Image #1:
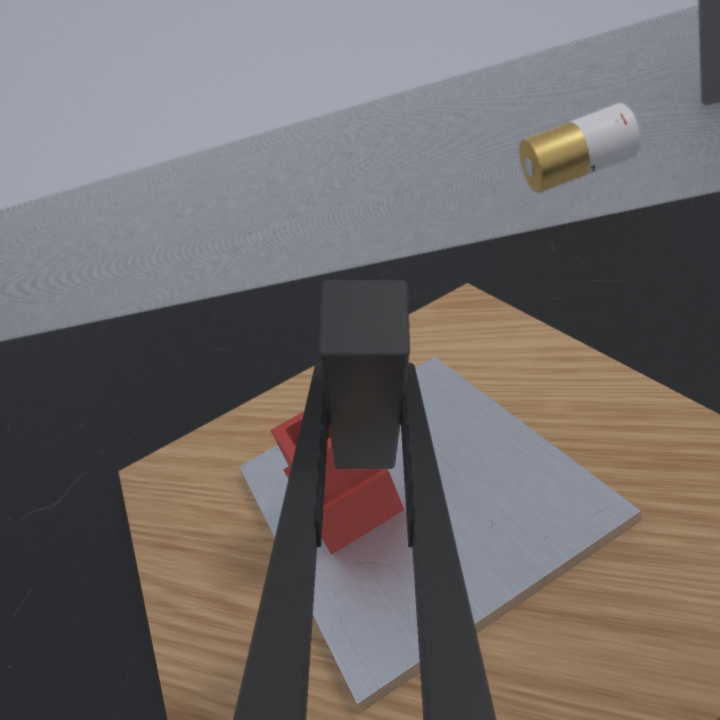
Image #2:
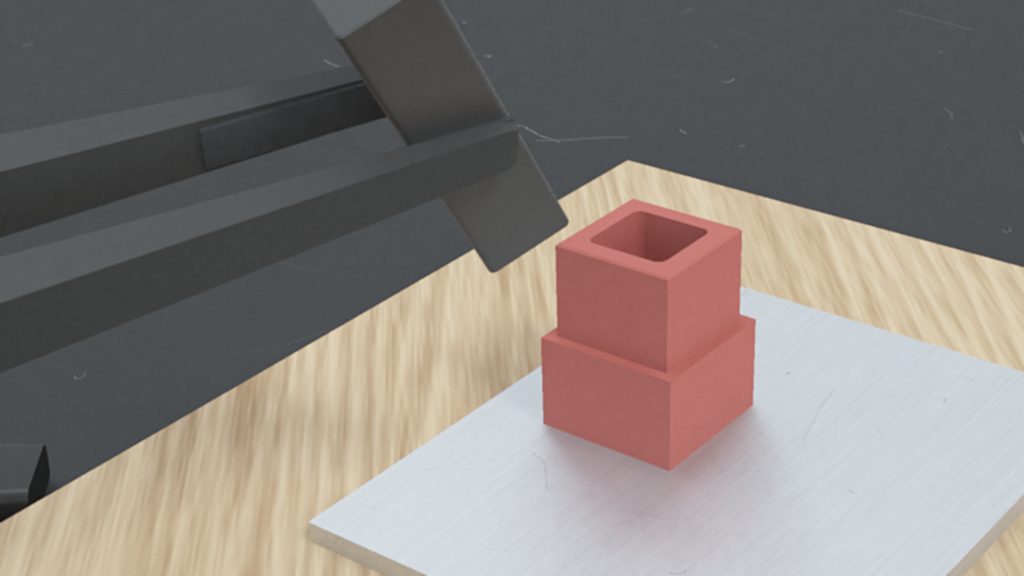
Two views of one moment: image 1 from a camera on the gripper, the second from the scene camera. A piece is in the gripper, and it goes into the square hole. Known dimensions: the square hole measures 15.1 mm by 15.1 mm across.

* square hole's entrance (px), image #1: (314, 428)
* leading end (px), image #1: (364, 440)
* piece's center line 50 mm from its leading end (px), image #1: (364, 329)
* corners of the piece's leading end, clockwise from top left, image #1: (335, 412), (394, 412), (395, 469), (333, 469)
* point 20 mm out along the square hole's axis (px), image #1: (290, 376)
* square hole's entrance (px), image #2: (649, 235)
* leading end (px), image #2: (511, 220)
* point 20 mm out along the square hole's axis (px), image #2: (649, 124)
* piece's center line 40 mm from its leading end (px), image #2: (406, 49)
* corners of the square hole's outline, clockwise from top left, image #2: (585, 241), (637, 209), (712, 230), (661, 264)
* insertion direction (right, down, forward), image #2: [0.03, 0.89, 0.46]
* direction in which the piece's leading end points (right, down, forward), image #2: [0.34, 0.53, 0.78]
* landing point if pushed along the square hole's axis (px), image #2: (515, 341)
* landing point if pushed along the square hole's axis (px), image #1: (389, 500)

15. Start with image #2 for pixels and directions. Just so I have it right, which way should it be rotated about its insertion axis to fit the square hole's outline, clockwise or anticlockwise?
Anticlockwise

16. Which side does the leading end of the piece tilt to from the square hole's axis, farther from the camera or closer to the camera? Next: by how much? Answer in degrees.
farther, 29°

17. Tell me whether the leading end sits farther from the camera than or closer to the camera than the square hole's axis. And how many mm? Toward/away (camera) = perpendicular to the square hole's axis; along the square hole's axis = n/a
closer, 36.1 mm

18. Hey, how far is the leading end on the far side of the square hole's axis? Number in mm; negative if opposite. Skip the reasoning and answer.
-36.1

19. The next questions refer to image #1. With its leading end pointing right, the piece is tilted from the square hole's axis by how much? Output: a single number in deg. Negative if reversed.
-6

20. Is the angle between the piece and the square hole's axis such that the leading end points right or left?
left
